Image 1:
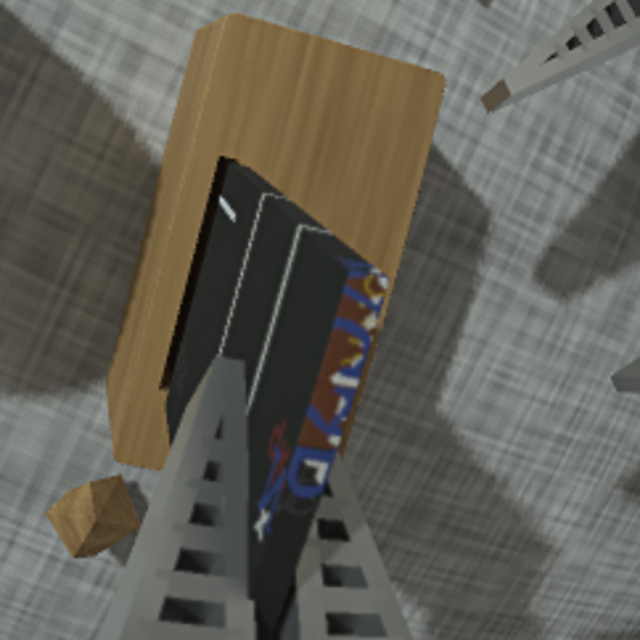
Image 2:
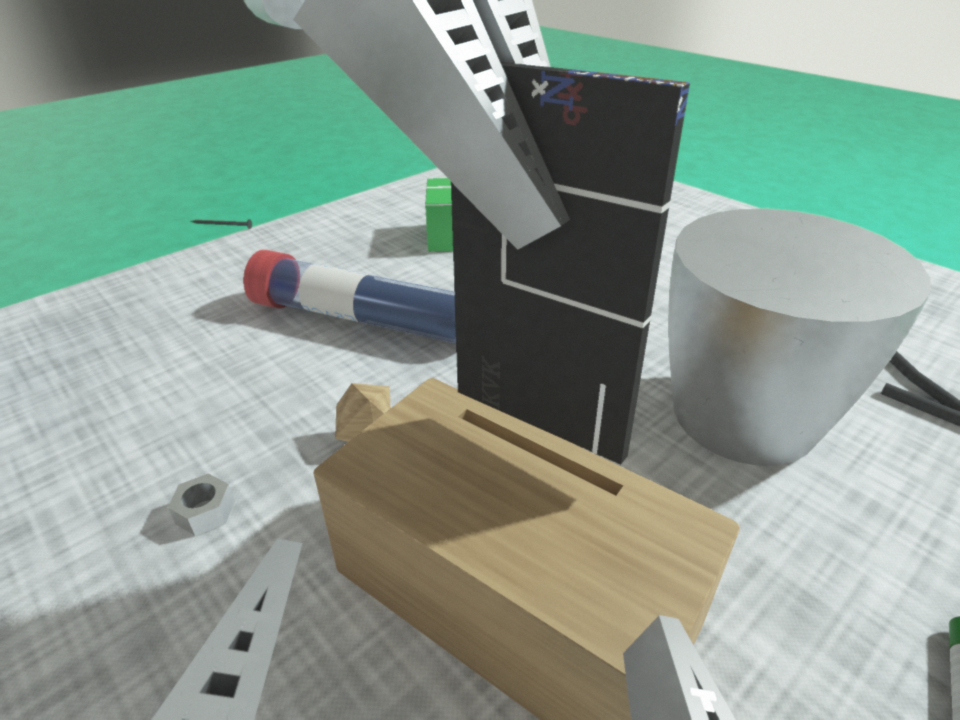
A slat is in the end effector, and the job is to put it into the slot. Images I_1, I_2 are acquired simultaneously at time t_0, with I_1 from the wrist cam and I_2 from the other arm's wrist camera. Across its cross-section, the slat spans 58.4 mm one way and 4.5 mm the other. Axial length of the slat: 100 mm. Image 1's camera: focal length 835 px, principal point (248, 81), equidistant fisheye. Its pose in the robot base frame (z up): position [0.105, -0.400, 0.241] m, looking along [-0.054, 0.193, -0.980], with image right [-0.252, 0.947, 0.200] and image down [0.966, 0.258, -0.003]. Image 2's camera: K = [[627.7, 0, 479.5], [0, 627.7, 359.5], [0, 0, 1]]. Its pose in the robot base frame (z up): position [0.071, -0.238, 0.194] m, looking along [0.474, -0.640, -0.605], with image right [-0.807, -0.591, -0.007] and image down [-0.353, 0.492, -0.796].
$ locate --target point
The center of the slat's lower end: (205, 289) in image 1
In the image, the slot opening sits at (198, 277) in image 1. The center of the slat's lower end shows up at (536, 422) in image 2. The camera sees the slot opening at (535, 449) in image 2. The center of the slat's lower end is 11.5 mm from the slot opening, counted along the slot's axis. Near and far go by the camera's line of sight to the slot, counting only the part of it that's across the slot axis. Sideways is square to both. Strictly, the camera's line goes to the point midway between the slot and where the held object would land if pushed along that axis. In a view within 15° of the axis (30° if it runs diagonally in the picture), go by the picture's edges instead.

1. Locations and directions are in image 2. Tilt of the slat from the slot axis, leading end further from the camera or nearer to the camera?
nearer
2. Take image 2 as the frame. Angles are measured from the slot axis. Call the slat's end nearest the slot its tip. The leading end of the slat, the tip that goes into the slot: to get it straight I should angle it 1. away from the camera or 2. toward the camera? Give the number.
1
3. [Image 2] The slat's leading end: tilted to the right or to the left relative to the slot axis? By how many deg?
0°
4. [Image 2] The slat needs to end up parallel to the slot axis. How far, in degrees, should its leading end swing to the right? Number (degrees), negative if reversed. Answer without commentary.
0
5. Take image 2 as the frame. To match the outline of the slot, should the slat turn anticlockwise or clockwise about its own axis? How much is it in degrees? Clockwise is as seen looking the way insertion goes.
0°
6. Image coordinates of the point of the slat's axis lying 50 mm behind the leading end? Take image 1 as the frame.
(234, 367)
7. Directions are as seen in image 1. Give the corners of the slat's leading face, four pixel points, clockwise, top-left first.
(229, 161), (249, 166), (183, 408), (164, 404)
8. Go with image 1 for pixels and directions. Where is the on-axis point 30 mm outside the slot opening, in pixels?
(219, 311)
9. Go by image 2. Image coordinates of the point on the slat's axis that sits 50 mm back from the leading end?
(545, 275)
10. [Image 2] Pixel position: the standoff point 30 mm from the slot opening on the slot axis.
(540, 375)
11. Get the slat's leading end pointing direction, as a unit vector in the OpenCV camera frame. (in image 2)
[0.01, 0.83, 0.56]
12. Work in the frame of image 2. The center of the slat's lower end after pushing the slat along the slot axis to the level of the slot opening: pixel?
(535, 449)
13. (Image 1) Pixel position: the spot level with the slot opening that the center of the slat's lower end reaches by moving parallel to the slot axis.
(198, 278)
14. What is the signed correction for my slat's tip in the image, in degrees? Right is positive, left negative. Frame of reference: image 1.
-3°
